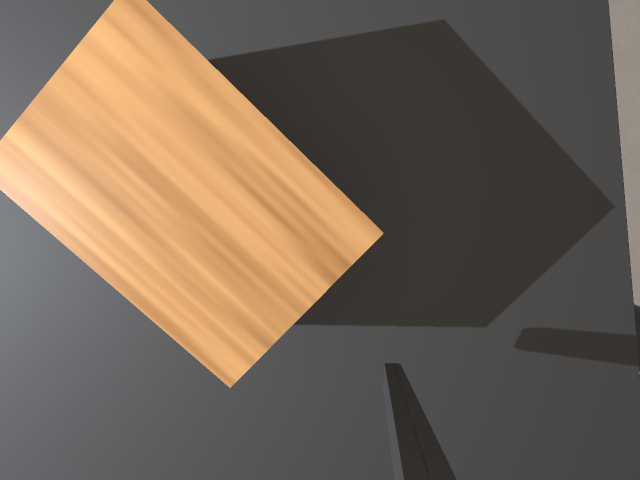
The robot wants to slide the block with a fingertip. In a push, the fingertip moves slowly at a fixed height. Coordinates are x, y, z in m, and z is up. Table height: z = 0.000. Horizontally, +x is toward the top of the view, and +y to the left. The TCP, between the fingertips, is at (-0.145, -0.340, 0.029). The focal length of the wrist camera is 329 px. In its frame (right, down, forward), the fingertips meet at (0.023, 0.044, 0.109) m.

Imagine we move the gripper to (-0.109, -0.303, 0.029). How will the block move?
It slides along with almost no turn.
